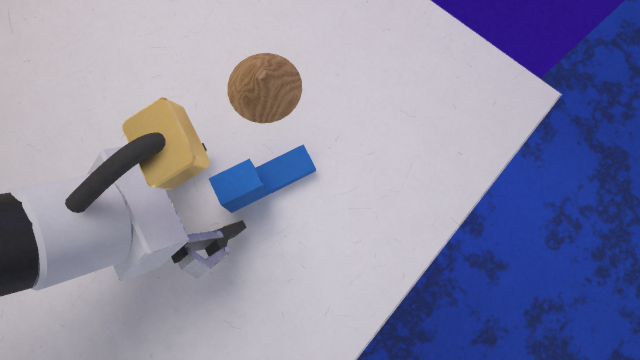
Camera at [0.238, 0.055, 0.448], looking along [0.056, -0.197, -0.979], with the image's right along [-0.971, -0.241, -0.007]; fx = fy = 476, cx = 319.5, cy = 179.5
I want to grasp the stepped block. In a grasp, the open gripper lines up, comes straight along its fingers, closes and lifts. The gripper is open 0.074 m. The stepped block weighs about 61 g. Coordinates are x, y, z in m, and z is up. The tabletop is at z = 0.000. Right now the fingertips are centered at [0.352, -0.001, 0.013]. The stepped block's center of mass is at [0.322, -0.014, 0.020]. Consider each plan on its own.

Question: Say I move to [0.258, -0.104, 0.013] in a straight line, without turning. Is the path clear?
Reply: No.

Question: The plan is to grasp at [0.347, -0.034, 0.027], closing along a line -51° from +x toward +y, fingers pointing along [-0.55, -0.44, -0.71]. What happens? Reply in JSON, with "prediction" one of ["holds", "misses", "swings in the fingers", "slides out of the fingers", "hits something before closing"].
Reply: {"prediction": "hits something before closing"}

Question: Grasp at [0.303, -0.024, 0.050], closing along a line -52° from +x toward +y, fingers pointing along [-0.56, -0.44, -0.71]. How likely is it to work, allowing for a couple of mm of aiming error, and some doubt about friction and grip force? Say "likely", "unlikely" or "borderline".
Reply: borderline

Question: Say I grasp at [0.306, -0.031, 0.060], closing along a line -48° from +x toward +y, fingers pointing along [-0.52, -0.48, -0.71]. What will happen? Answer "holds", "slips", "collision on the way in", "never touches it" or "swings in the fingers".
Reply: never touches it
